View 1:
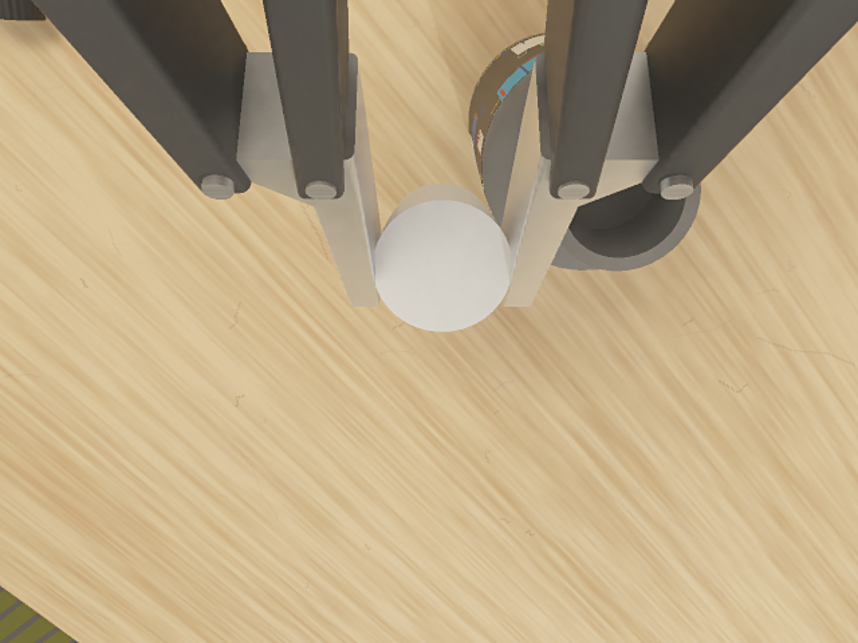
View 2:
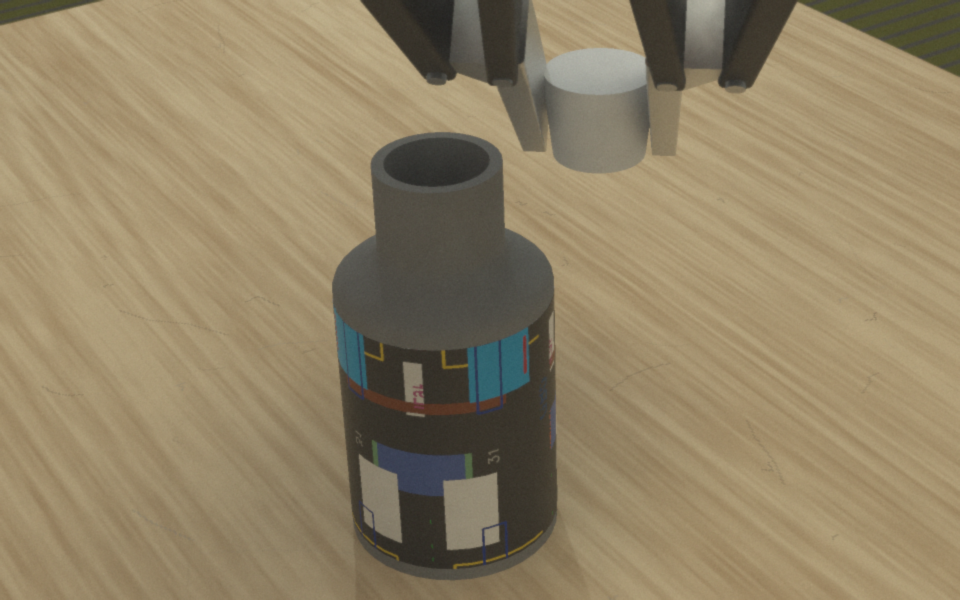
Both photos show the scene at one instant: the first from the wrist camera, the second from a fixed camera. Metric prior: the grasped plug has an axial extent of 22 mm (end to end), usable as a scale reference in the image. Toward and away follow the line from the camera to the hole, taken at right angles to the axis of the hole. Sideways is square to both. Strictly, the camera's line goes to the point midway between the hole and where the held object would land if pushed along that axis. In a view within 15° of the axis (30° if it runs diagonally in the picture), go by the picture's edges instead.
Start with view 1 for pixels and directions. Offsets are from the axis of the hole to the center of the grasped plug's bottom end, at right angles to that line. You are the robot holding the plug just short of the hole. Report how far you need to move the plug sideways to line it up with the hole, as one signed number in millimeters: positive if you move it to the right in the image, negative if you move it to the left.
+39.9 mm
